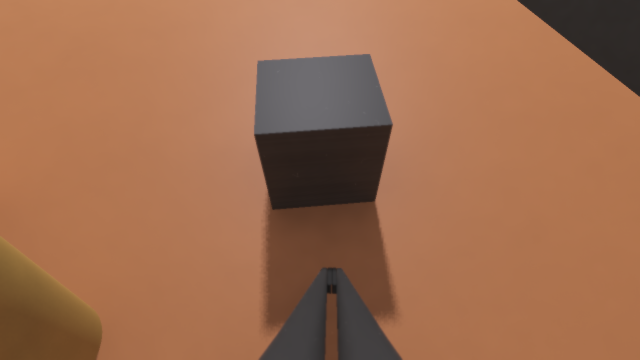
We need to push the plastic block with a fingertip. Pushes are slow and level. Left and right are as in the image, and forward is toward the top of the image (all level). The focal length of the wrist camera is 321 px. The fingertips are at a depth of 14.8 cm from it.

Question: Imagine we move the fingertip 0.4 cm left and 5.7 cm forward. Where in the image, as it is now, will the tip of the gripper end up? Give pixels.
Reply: (322, 174)

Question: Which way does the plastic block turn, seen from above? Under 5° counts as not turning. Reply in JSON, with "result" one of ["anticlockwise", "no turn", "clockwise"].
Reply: {"result": "no turn"}
